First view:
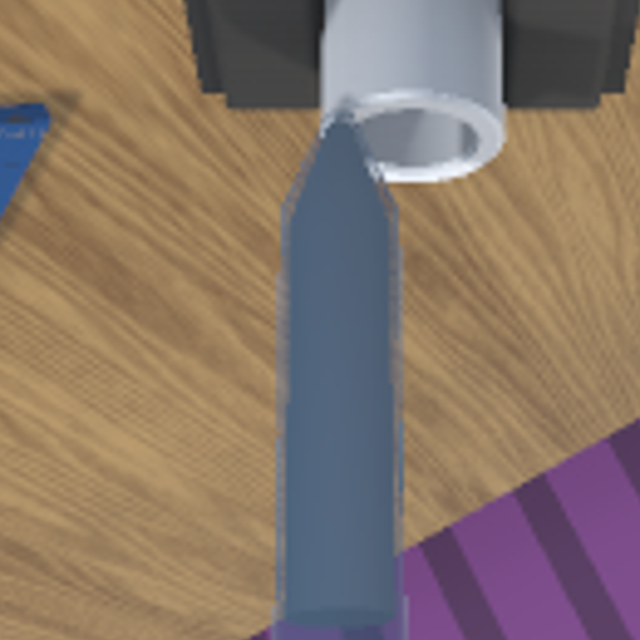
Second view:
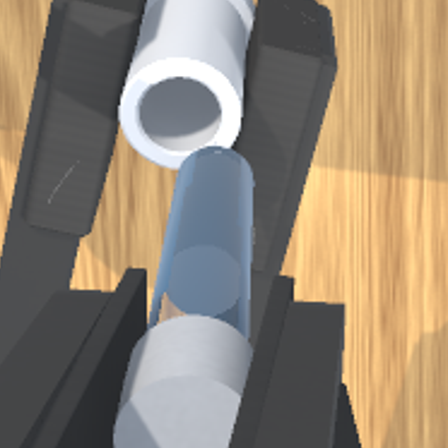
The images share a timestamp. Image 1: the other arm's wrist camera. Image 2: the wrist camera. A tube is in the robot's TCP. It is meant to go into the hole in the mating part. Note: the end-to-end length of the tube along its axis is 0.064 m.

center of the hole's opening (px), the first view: [412, 142]
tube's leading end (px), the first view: [339, 116]
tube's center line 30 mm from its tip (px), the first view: [339, 532]
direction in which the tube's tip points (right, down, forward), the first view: [-0.02, -0.91, 0.42]
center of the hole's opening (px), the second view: [180, 116]
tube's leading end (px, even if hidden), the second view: [217, 160]
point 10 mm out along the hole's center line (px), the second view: [174, 149]
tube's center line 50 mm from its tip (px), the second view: [195, 351]
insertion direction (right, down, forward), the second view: [-0.13, -0.38, 0.91]
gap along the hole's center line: 0.0002 m
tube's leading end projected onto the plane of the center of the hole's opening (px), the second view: [217, 159]
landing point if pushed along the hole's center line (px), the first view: [339, 113]

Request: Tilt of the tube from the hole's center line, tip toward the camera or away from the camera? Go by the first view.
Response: toward

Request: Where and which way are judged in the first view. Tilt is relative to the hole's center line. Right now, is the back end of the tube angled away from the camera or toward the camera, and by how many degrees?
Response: Away from the camera, 4.8 degrees

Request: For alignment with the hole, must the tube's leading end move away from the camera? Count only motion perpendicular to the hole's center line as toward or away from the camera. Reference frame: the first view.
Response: yes

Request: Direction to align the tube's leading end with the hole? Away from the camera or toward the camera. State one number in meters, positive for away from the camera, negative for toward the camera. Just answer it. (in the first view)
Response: 0.0042

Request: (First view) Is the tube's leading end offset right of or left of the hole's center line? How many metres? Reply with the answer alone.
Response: left, 0.0053 m

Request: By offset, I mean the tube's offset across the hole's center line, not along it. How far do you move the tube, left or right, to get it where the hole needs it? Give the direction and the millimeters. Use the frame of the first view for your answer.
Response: 5.3 mm right

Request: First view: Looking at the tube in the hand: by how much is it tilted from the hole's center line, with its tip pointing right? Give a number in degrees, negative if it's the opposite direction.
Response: -1.0

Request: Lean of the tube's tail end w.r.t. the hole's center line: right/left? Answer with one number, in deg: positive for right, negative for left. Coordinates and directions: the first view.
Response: 1.0
